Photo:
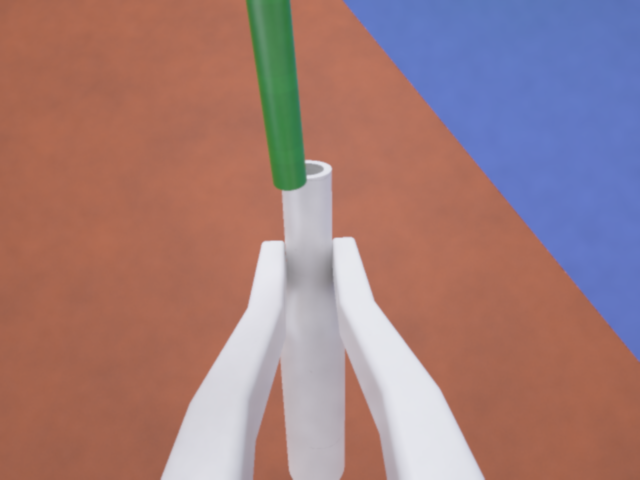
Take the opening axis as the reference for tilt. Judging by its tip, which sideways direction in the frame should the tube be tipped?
Left

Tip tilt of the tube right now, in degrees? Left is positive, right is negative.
-3°

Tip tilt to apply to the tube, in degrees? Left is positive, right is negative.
+3°

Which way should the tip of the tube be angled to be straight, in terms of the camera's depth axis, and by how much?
Toward the camera, 13°

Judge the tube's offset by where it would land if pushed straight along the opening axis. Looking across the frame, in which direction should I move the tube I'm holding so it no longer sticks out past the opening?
To the right.

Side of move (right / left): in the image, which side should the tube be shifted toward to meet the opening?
Right

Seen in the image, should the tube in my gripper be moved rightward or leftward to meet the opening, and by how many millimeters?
Rightward, 4 mm

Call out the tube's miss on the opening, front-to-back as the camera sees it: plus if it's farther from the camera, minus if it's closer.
-13 mm

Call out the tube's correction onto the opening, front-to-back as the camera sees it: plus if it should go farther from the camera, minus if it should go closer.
+13 mm

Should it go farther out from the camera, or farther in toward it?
Farther out from the camera, 13 mm.
